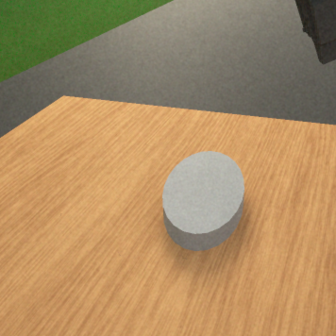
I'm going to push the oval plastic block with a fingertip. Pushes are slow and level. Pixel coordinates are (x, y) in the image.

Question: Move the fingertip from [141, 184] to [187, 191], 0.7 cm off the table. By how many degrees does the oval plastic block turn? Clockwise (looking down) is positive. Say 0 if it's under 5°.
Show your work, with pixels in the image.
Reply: In the image, it goes mostly right.
The center of mass is at [204, 194].
The push's line passes through the center of mass.
Pushing right, through the center of mass, slides it with almost no turn.
Answer: 0
